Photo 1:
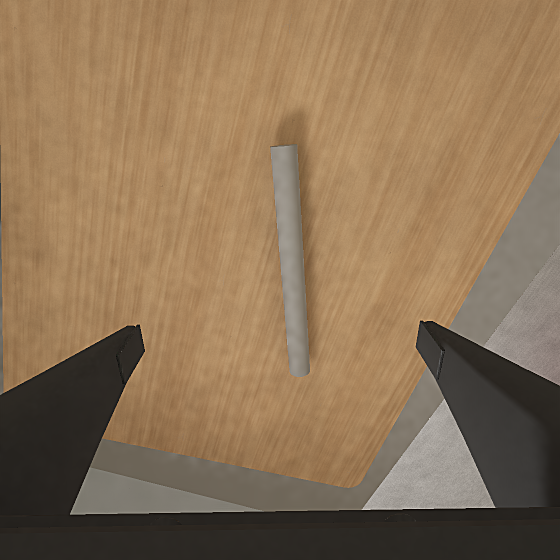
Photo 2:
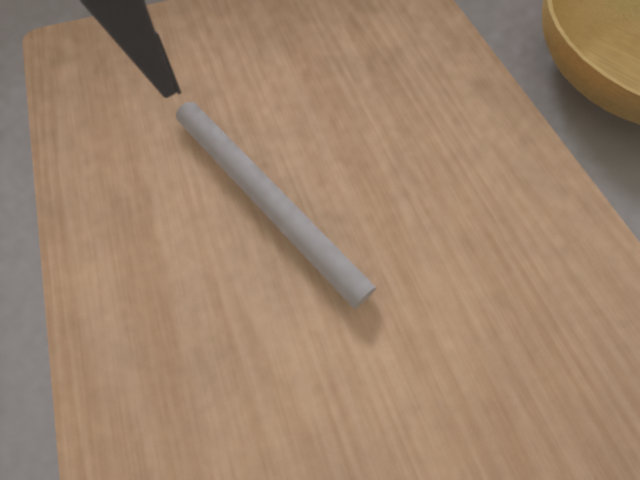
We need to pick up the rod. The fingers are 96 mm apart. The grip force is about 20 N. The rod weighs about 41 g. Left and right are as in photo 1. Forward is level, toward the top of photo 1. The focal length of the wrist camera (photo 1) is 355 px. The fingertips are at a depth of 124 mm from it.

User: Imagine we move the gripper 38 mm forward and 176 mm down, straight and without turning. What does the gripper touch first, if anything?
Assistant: The table

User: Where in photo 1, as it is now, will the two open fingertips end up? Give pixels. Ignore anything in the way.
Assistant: [214, 167] and [341, 165]

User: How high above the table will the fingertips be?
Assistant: -24 mm
